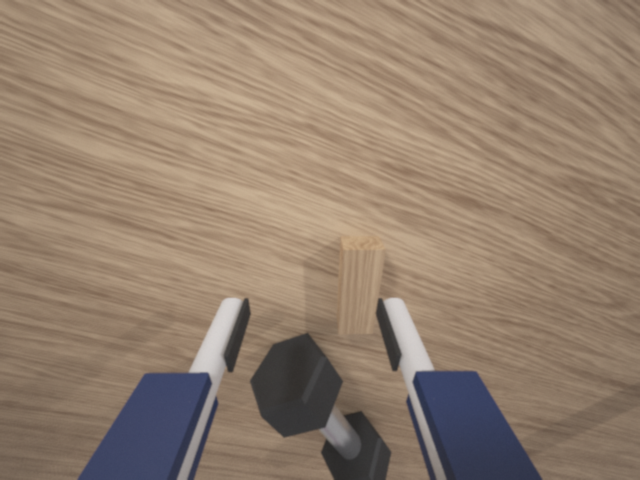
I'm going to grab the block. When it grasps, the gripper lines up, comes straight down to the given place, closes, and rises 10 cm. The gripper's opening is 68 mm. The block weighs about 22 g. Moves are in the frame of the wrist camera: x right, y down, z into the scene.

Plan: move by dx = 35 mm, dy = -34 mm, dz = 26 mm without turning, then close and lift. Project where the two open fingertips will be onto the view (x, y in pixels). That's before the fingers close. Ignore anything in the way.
(316, 241) and (421, 242)

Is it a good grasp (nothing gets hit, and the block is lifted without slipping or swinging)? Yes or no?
Yes
